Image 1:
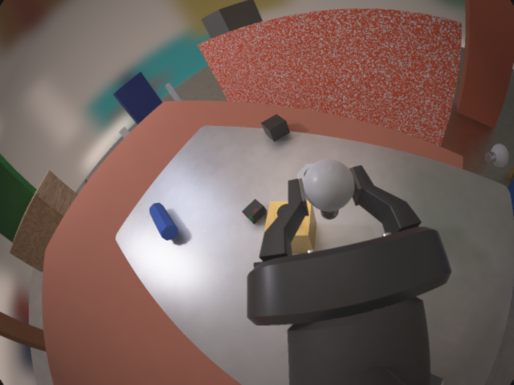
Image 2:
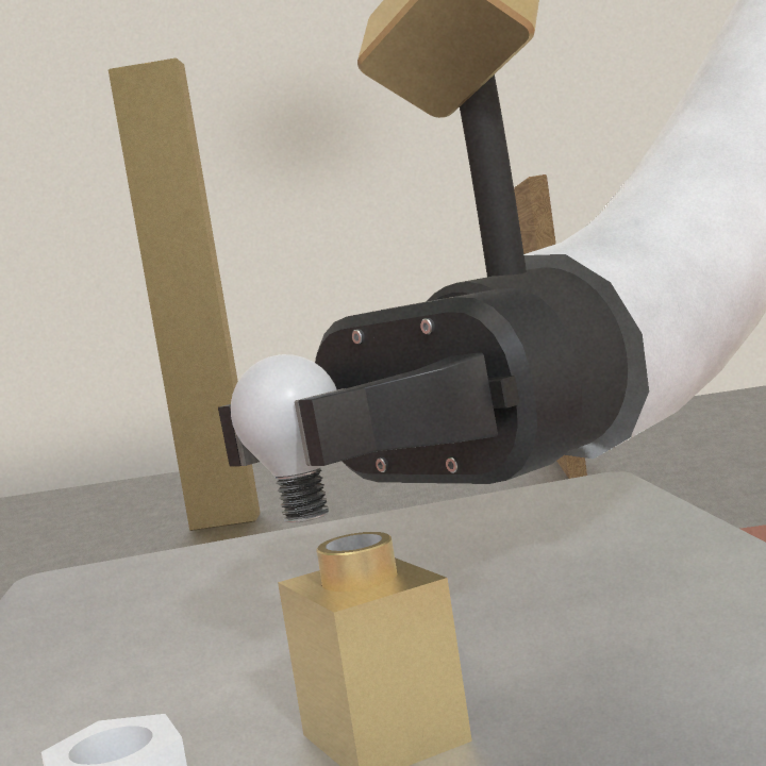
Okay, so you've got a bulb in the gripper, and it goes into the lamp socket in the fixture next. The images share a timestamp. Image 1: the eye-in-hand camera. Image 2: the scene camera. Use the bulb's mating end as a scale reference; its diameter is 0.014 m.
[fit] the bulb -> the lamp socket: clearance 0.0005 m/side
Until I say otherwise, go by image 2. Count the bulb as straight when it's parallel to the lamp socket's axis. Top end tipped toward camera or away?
away
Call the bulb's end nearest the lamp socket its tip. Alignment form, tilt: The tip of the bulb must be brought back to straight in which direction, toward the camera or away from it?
The tip must be brought back 2° away from the camera.
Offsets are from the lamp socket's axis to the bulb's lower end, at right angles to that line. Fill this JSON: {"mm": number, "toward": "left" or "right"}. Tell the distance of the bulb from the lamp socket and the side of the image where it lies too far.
{"mm": 12, "toward": "left"}
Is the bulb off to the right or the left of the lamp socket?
It's off to the left.
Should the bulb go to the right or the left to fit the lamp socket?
It should go to the right.
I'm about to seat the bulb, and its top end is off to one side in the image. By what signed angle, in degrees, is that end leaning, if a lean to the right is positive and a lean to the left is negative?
-2°
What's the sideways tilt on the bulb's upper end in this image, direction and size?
Left, 2°
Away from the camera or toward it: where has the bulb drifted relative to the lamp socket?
Away from it
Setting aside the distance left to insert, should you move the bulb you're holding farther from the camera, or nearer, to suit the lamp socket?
Nearer
